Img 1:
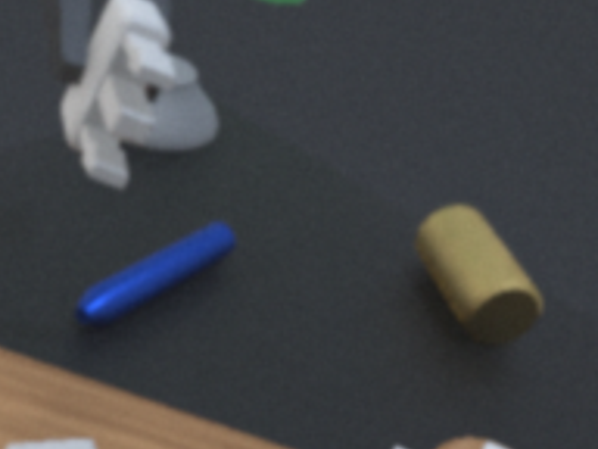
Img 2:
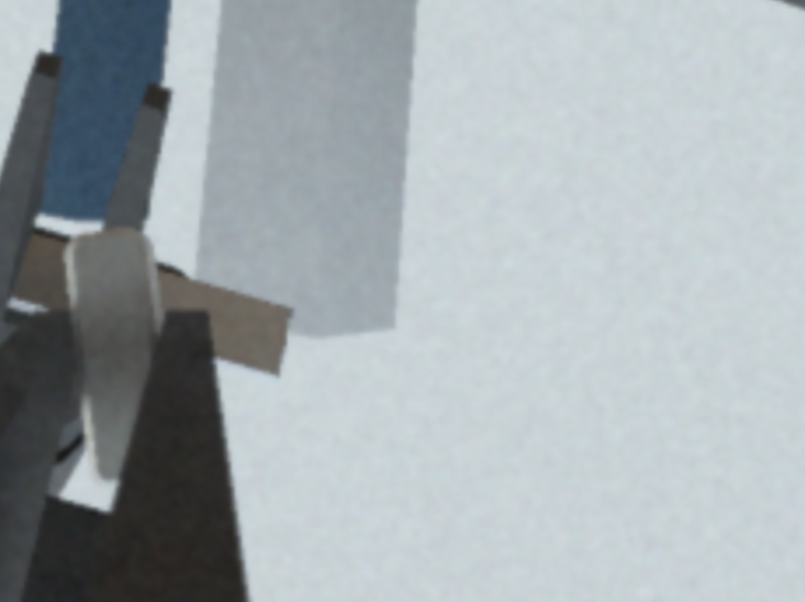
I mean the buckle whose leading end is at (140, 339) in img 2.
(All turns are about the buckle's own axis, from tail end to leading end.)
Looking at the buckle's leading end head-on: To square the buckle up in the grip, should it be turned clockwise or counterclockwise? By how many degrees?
counterclockwise, 9.0 degrees

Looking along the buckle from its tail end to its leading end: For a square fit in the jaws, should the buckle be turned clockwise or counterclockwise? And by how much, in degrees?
clockwise, 9.0 degrees
